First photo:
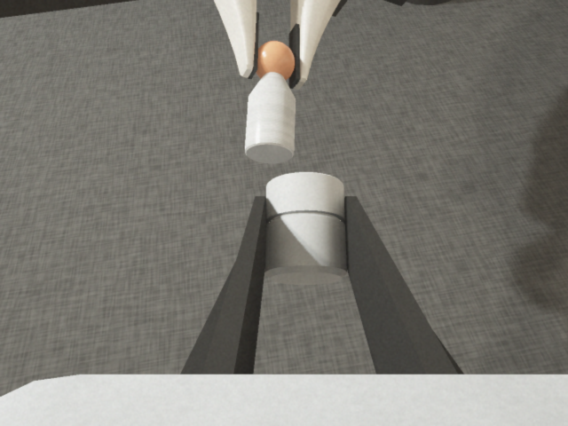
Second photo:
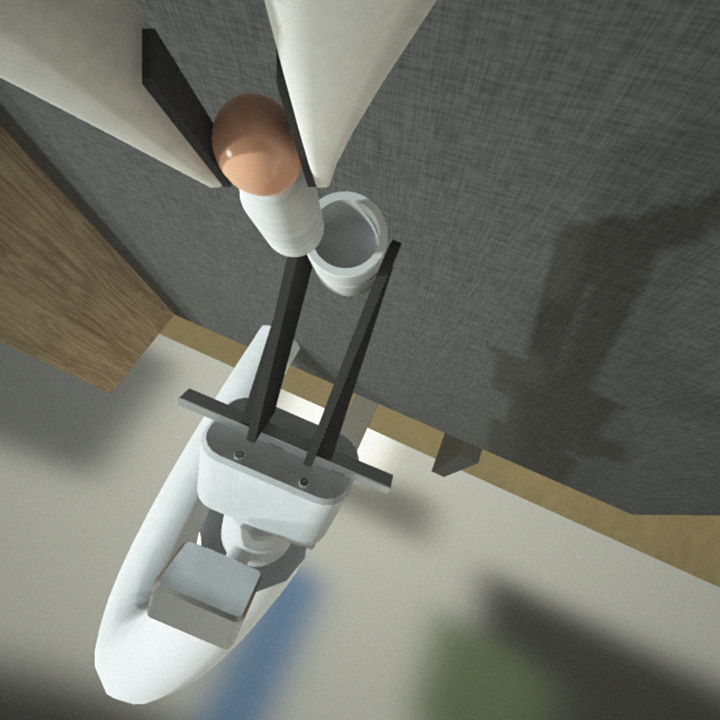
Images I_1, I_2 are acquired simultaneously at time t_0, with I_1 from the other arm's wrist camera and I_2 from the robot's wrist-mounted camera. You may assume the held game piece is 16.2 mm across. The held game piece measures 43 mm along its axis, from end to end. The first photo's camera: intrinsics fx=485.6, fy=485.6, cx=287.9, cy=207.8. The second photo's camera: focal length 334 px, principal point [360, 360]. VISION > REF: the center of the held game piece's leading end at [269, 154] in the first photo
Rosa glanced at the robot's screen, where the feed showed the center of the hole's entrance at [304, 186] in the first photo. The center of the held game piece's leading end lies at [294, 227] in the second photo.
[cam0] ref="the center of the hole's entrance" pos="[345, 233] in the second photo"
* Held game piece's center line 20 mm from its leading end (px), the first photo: [272, 101]
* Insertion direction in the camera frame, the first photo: [0.00, 0.95, -0.32]
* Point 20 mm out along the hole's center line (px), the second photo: [341, 202]
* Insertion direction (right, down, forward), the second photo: [0.00, 0.00, 1.00]
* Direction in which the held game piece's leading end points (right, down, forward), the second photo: [-0.03, -0.02, 1.00]
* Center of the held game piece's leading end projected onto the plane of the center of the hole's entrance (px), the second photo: [300, 239]
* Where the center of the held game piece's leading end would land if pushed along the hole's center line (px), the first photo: [268, 179]
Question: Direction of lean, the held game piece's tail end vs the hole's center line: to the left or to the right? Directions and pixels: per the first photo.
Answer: Right
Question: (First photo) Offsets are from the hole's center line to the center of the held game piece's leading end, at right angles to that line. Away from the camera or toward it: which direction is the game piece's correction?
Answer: Away from the camera.
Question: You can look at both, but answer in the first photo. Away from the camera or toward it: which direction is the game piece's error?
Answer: Toward the camera.
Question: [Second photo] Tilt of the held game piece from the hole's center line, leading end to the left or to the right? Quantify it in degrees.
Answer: 1.4° left
